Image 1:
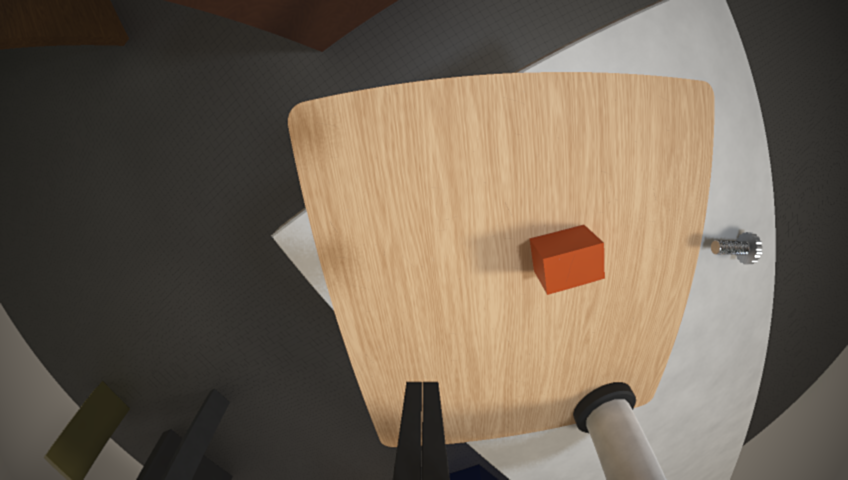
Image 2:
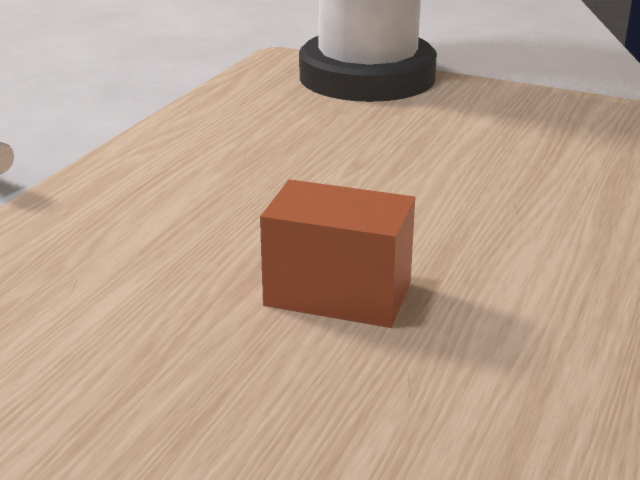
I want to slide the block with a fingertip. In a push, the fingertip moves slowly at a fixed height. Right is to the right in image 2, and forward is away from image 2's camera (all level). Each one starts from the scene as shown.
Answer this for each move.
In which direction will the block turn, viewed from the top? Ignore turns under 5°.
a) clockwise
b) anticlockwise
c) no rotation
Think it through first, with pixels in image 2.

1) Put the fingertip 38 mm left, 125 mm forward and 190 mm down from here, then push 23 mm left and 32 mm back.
Center of mass: (338, 251)
Path: (442, 248) to (395, 286)
Looking along the push, its line passes 23 mm left of the center of mass.
Pushing on the left turns it clockwise.
Answer: a

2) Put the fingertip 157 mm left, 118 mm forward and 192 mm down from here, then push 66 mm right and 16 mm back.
Center of mass: (338, 251)
Path: (169, 258) to (321, 279)
The line of the push goes through the center of mass.
That leaves almost no lever to turn it.
Answer: c

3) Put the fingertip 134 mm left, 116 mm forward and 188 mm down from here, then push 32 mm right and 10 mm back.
Center of mass: (338, 251)
Path: (220, 252) to (295, 264)
Looking along the push, its line passes 1 mm left of the center of mass.
That leaves almost no lever to turn it.
Answer: c
